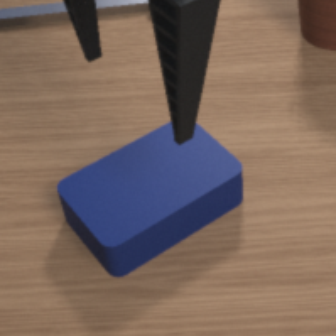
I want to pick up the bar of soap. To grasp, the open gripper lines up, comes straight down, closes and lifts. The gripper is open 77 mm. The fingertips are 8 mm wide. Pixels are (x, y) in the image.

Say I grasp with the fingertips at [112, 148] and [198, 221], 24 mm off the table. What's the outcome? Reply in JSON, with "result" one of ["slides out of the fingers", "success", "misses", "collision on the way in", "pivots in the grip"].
{"result": "success"}
